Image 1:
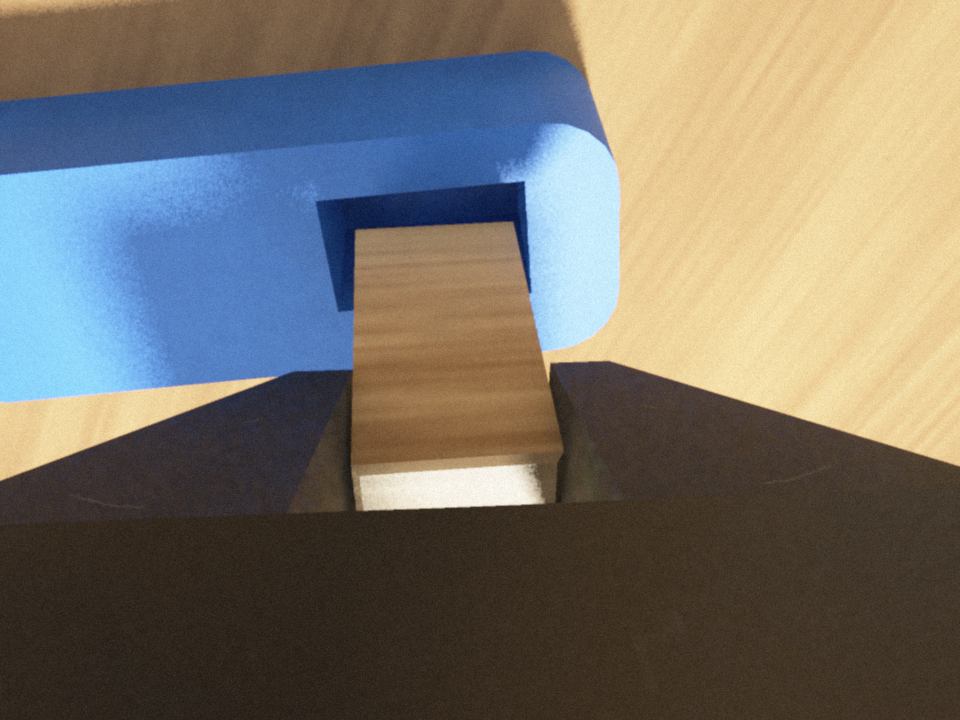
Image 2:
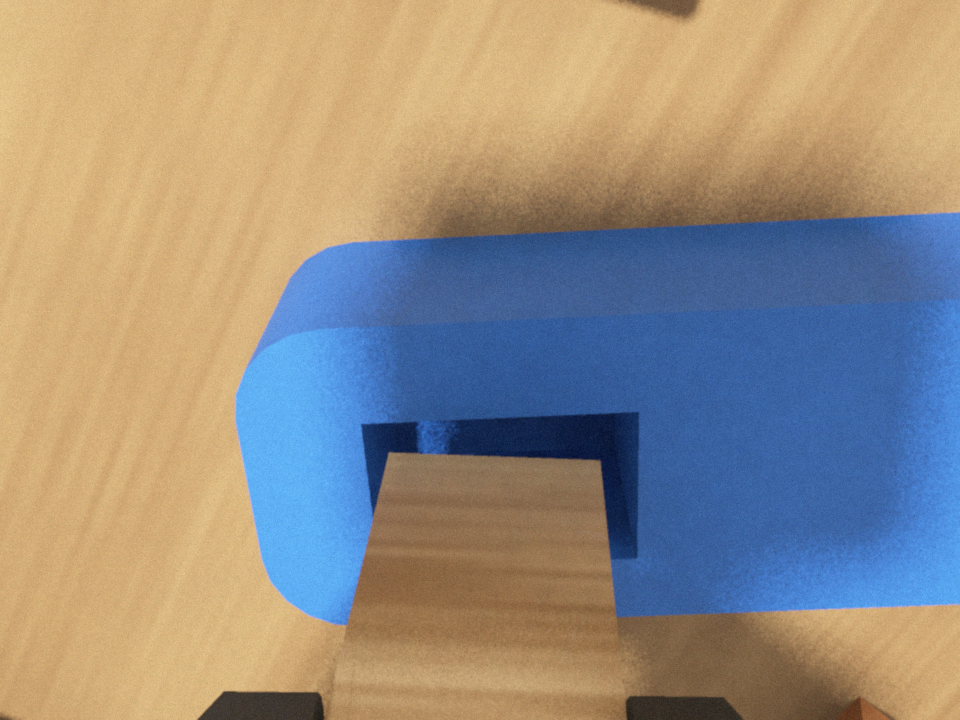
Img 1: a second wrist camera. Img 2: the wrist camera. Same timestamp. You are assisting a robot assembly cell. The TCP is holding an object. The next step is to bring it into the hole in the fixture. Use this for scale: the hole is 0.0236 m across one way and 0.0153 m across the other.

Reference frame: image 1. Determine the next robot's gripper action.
Roll the object 4° counterclockwise, as seen from its rear end. Then push it straight in.
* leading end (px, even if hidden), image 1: (435, 258)
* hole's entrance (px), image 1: (427, 249)
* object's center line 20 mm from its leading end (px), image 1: (446, 364)
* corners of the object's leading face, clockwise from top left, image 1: (361, 231), (506, 224), (506, 283), (367, 291)
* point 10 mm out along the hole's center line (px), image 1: (428, 297)
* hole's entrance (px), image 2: (503, 493)
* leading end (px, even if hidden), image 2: (493, 498)
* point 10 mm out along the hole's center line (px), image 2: (504, 564)
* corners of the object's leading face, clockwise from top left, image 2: (397, 455), (591, 462), (585, 540), (400, 533)
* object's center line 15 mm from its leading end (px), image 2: (485, 615)
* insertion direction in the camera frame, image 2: [0.01, -0.45, 0.89]
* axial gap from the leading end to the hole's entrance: 1.4 mm
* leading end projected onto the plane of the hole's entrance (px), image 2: (493, 489)
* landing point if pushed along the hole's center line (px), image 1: (435, 251)
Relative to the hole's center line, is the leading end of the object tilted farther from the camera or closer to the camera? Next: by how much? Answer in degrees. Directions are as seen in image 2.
0°
